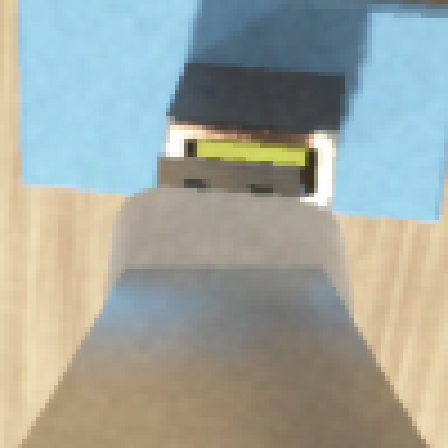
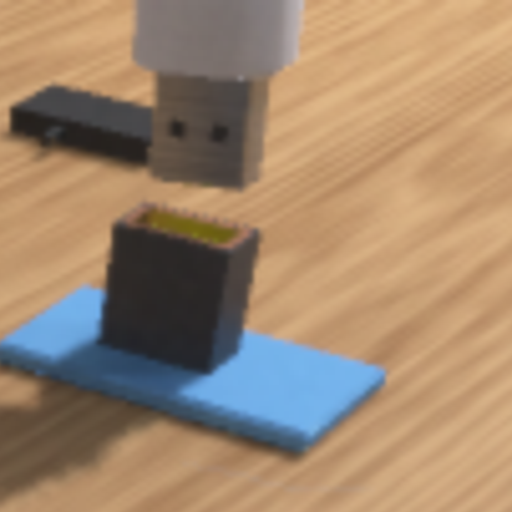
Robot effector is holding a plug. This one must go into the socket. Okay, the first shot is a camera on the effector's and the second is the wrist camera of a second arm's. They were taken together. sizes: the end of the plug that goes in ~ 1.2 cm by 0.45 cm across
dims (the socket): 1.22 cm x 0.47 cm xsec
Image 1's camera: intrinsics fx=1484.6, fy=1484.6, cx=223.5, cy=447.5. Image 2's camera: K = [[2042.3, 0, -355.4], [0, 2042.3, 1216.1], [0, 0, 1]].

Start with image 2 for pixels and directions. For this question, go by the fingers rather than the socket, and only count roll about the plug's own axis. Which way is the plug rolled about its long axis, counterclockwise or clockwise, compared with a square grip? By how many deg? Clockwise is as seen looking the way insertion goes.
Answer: Clockwise, 5 deg
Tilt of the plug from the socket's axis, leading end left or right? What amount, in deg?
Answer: Right, 5 deg
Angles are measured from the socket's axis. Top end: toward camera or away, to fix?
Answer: toward
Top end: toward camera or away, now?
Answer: away
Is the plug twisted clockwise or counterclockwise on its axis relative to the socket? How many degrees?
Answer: Clockwise, 2 deg
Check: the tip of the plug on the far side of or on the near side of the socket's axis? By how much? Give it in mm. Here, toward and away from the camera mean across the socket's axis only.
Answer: Near side, 1.3 mm
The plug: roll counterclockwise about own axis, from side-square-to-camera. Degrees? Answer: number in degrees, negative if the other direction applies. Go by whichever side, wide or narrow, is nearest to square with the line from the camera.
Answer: -28
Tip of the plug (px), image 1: (226, 183)
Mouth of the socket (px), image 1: (249, 166)
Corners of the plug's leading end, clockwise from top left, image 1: (157, 152), (300, 164), (293, 213), (154, 201)
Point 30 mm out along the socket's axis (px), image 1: (212, 332)
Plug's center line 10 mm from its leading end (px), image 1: (226, 236)
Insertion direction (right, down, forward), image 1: [0.10, -0.55, 0.83]
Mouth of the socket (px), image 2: (187, 226)
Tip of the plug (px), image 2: (204, 180)
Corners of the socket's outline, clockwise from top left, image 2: (130, 221), (150, 208), (244, 231), (224, 245)
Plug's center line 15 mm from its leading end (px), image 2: (215, 33)
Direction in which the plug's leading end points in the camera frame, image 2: [0.10, 0.73, 0.67]
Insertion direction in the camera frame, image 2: [0.03, 0.68, 0.73]
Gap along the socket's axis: 5.7 mm
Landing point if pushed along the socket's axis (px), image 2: (195, 231)
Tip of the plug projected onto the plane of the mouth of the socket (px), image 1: (233, 157)
